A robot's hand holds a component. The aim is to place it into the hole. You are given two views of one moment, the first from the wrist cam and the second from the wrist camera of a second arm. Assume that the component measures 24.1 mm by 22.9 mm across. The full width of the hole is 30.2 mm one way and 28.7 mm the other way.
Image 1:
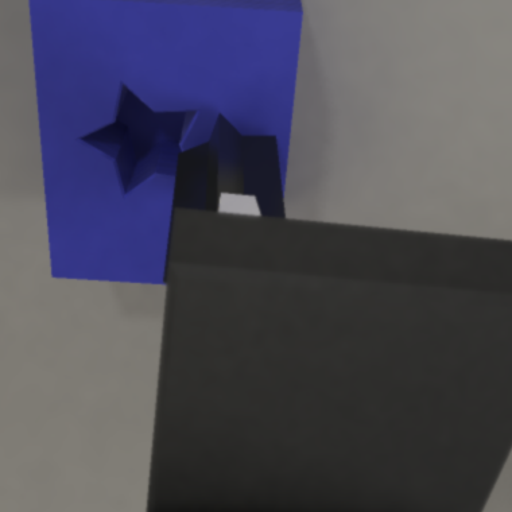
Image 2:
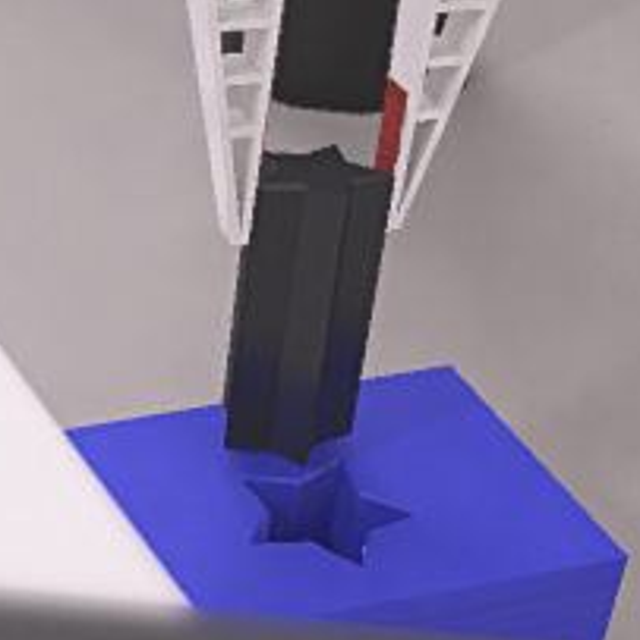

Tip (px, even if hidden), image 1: [230, 156]
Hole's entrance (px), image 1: [143, 143]
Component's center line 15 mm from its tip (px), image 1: [230, 188]
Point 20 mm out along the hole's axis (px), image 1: [131, 183]
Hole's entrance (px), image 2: [322, 510]
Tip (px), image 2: [279, 433]
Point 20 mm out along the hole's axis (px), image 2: [337, 415]
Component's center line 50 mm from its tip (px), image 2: [315, 180]
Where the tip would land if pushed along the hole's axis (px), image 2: [278, 440]
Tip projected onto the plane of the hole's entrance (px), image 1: [230, 154]

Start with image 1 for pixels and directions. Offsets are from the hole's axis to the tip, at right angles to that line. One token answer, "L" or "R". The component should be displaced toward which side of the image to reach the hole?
L

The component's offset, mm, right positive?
21.4 mm

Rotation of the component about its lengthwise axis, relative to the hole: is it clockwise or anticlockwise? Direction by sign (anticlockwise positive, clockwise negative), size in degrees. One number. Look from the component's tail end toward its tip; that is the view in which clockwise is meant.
-4
